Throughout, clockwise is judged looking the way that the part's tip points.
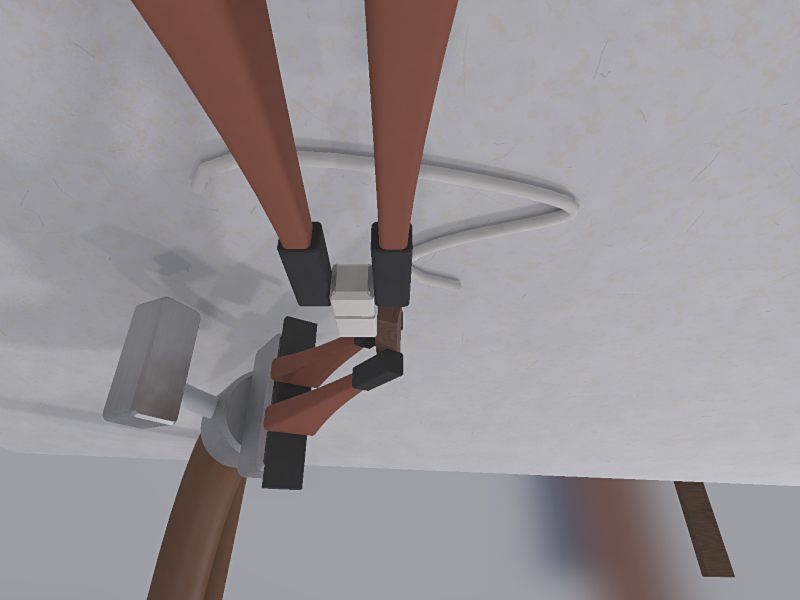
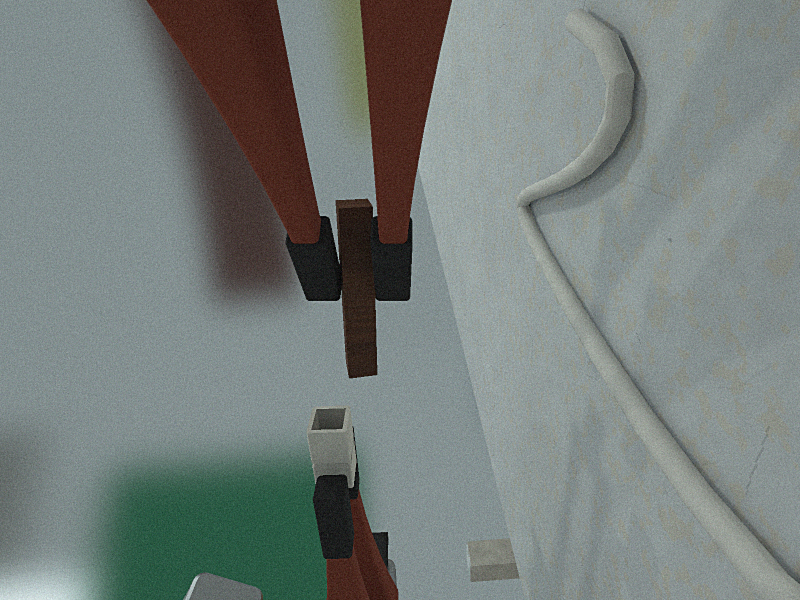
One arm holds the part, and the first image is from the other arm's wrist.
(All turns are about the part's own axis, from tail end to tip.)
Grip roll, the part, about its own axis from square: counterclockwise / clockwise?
Counterclockwise
